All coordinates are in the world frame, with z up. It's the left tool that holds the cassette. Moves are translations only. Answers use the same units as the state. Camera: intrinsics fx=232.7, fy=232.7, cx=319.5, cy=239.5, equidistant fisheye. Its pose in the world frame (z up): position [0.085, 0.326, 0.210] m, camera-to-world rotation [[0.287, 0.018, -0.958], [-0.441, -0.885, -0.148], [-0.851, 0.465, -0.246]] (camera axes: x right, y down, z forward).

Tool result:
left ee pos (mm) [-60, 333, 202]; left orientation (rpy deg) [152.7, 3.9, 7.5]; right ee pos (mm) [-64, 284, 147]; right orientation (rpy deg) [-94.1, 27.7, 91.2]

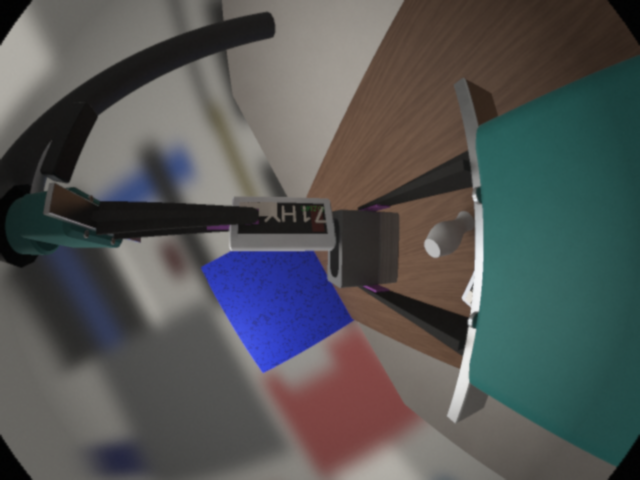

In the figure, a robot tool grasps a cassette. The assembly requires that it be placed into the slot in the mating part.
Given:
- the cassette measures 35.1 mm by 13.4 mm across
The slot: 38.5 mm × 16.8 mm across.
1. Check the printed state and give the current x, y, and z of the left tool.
[-60, 333, 202]
